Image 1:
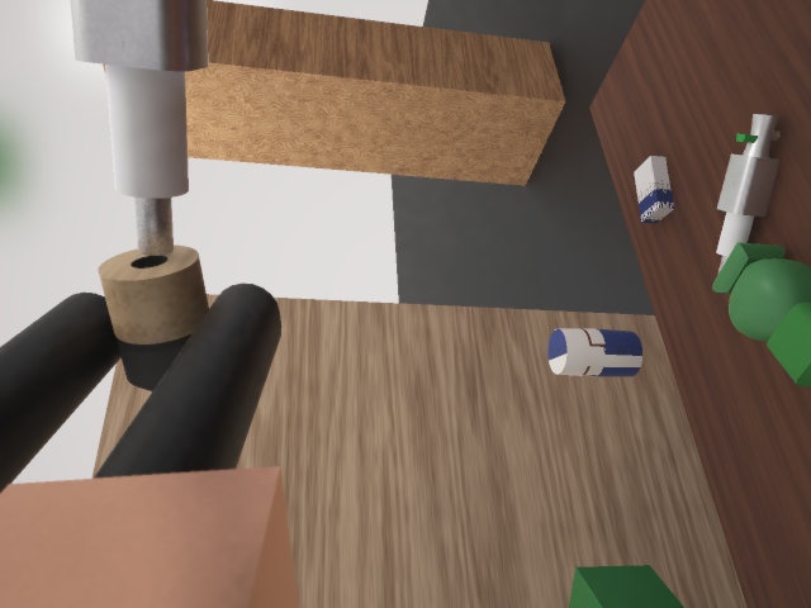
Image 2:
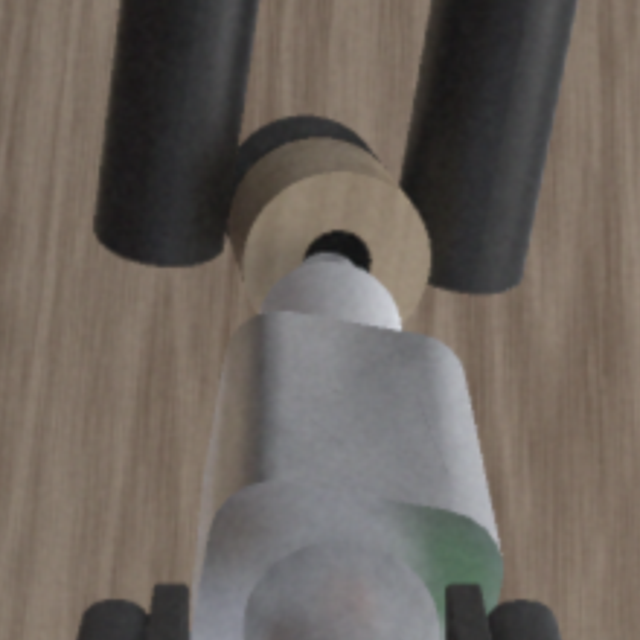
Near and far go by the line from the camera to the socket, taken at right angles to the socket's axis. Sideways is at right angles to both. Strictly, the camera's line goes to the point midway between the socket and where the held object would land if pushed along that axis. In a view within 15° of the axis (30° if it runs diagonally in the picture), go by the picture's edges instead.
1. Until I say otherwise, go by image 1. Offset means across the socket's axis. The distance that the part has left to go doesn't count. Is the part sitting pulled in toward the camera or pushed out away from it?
Pushed out away from the camera, 1 mm.
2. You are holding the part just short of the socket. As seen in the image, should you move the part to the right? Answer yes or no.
No
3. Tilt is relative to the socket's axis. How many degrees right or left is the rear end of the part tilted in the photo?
8° right.
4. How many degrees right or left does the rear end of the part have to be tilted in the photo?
8° left.
